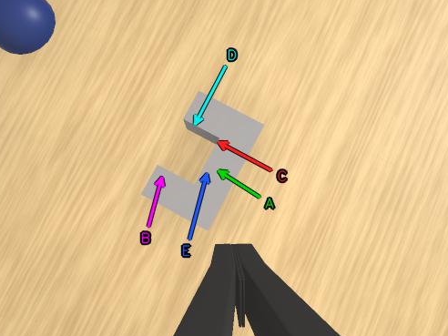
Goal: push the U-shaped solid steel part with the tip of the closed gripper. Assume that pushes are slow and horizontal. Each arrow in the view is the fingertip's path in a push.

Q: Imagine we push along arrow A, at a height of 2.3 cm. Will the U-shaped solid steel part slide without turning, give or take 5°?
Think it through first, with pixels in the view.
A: The push goes from (259, 196) to (219, 171).
In the view, it goes mostly left.
The center of mass is at (208, 164).
The push's line passes through the center of mass.
Pushing left, through the center of mass, slides it with almost no turn.
Answer: Yes
